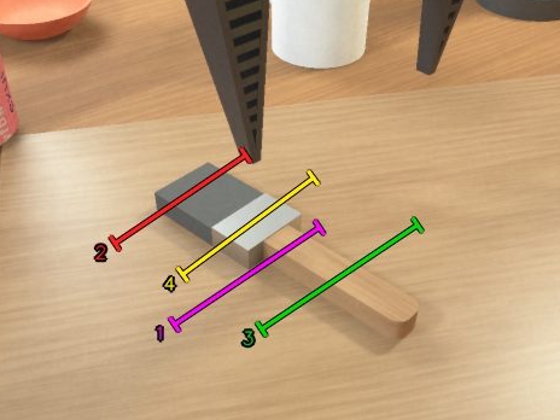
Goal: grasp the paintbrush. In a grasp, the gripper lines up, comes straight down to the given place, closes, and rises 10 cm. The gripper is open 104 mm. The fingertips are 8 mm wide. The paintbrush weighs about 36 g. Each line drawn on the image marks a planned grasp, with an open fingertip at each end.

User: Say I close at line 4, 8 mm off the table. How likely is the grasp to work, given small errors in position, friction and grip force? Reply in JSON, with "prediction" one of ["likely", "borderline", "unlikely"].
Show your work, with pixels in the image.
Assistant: Open fingertips: (182, 274) and (313, 177)
Way in: clear.
The fingers overlap it by 5 mm from their tips.
Width at the pads: 40 mm
Once gripped, the pads press on it head-on.
Weight: about 36 g
Center of mass: (268, 237), 12 mm horizontally from the middle of where it's gripped
The pads can hold that.
Answer: {"prediction": "likely"}
